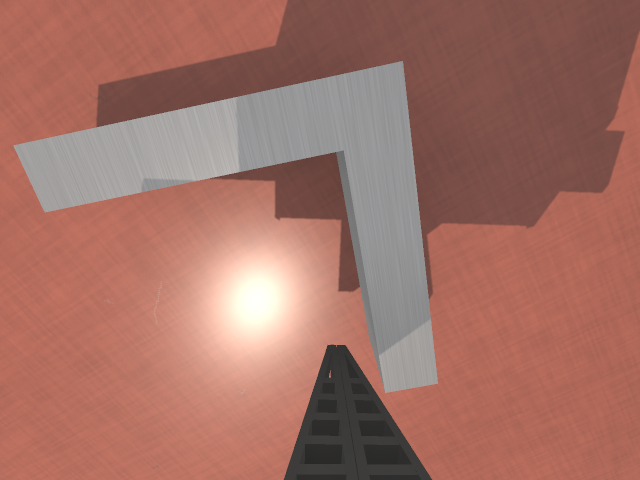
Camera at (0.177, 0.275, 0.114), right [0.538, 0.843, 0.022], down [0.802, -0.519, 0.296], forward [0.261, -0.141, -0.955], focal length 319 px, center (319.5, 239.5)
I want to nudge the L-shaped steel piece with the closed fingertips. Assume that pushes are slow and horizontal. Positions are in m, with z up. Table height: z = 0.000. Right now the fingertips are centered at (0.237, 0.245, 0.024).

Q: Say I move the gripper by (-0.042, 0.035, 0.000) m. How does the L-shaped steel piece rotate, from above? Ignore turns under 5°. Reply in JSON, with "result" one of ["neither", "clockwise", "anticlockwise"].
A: {"result": "anticlockwise"}

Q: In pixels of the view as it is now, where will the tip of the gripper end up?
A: (364, 188)

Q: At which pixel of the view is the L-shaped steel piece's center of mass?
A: (303, 198)

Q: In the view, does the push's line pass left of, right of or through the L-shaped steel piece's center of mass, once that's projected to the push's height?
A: Right of it

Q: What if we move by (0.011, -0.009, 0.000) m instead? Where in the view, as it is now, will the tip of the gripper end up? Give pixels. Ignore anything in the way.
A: (330, 387)

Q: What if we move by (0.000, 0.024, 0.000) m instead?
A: (400, 316)

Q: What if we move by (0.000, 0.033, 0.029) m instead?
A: (466, 364)

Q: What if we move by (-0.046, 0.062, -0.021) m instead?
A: (417, 124)

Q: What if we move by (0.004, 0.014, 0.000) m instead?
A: (379, 338)

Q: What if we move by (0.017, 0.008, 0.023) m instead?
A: (400, 435)

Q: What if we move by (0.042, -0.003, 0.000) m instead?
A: (388, 435)
